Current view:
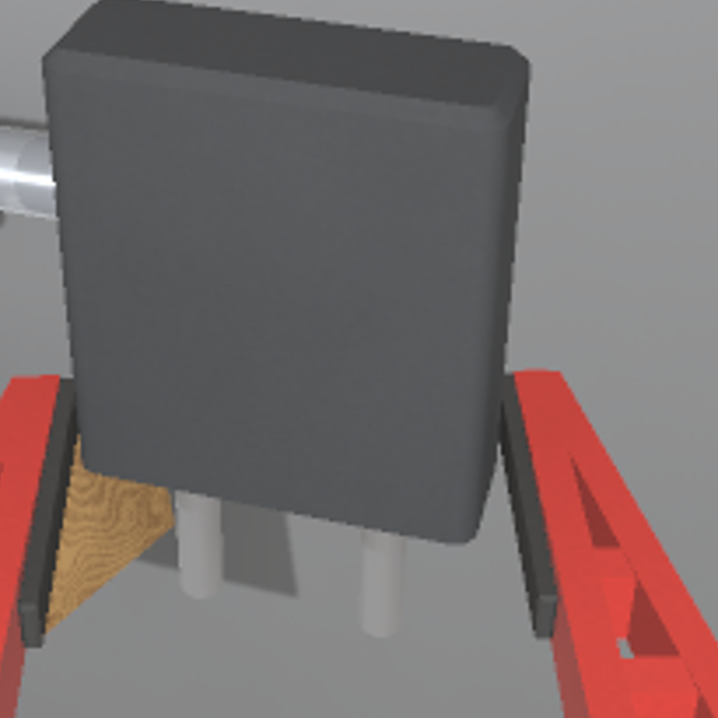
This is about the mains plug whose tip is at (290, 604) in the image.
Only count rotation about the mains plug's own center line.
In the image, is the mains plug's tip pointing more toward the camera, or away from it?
away
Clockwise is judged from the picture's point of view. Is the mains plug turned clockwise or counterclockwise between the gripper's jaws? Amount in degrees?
clockwise, 17°
